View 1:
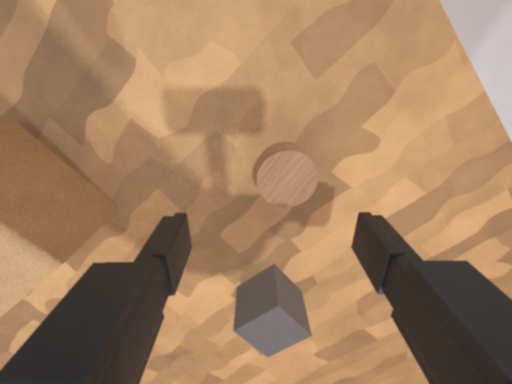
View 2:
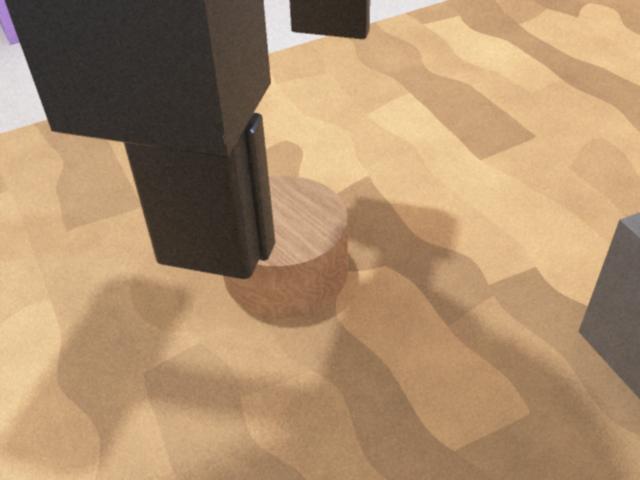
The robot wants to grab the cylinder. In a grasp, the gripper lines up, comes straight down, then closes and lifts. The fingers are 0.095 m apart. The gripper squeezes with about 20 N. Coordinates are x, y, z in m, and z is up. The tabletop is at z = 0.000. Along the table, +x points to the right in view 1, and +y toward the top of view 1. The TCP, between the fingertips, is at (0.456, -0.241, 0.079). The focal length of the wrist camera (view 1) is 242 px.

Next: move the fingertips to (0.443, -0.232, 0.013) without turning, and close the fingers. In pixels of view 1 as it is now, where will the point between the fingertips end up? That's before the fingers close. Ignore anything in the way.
(250, 173)

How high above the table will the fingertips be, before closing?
0.013 m

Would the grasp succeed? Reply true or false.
false

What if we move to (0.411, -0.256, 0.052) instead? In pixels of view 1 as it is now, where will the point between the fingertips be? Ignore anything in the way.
(204, 226)

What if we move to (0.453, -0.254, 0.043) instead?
(264, 217)

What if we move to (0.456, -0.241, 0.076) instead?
(271, 227)

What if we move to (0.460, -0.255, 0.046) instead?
(274, 221)
